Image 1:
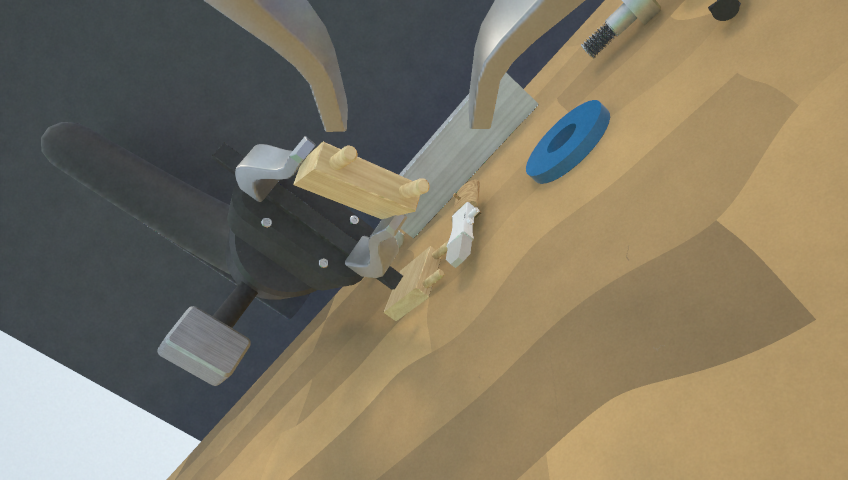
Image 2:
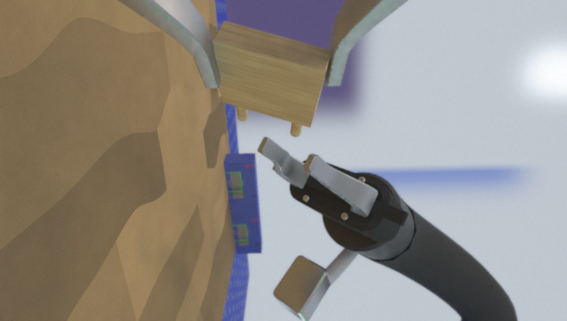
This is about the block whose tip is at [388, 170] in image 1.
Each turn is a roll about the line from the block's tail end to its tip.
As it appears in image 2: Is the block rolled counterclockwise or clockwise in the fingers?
clockwise
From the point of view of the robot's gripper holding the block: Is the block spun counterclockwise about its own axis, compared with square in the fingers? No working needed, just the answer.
no
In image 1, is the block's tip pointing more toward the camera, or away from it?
toward
